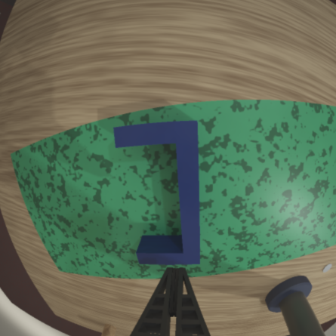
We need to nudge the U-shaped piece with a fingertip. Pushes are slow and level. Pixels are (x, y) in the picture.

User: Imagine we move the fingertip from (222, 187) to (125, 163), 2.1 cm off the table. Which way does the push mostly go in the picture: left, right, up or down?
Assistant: left

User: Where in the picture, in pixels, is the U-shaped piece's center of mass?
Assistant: (174, 198)

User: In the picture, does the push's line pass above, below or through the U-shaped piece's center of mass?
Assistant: Above it

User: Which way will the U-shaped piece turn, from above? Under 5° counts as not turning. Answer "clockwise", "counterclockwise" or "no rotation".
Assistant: counterclockwise
